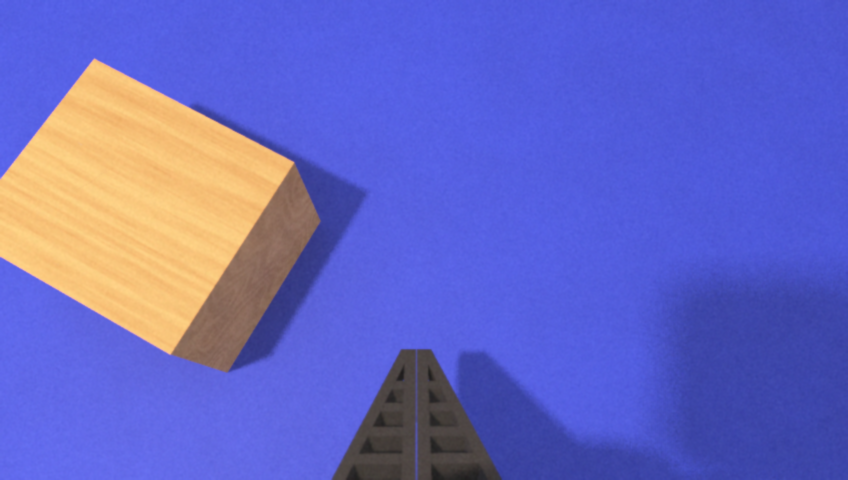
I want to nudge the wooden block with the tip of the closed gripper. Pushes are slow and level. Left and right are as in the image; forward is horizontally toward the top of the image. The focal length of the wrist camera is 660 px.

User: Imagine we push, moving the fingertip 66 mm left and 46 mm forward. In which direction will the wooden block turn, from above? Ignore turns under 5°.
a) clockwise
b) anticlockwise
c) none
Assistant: b

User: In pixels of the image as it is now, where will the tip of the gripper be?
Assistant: [198, 202]
